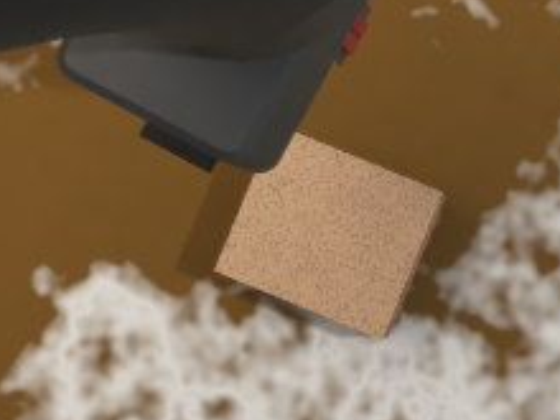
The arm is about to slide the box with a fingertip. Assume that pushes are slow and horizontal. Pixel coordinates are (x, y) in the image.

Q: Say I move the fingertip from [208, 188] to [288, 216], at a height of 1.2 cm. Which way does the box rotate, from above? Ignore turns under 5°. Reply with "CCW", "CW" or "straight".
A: straight
